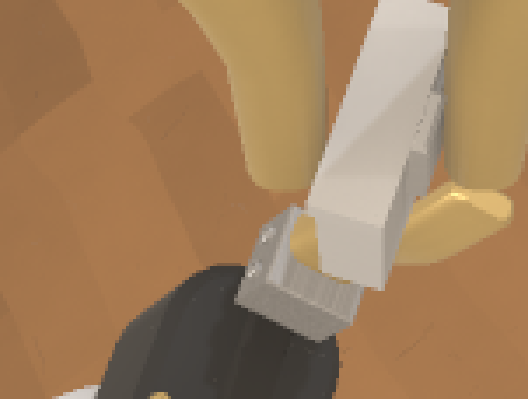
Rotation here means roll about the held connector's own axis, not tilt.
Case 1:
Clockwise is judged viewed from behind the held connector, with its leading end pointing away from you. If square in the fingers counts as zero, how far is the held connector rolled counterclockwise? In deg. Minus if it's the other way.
-18
